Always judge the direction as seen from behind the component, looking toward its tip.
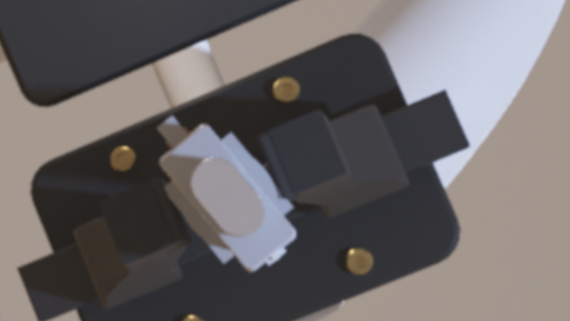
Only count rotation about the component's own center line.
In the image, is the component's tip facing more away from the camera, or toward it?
Toward
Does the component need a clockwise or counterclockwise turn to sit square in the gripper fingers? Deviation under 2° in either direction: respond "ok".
Counterclockwise
